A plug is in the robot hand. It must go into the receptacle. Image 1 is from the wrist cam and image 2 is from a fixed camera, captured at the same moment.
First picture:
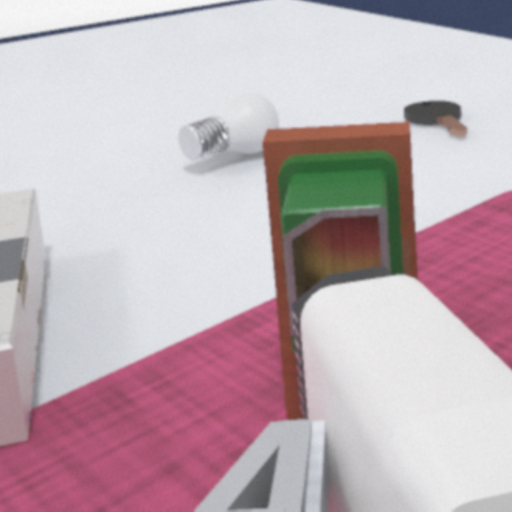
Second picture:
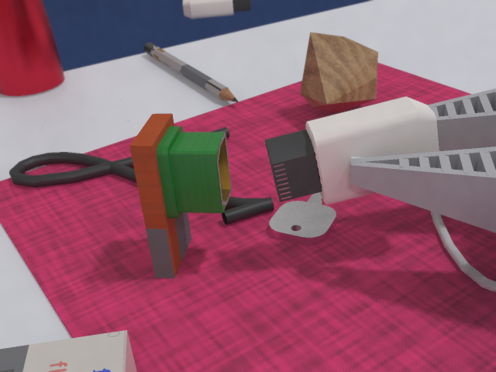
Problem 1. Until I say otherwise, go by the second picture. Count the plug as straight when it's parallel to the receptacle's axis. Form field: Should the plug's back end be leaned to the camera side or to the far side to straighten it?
The back end should be leaned 10° to the camera side.
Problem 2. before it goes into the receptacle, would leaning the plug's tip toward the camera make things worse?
yes
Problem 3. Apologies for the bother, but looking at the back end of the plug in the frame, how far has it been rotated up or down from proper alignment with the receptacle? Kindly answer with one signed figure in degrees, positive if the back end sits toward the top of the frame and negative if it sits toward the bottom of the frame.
+15°
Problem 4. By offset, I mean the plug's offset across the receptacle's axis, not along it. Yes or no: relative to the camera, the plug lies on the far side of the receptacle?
Yes
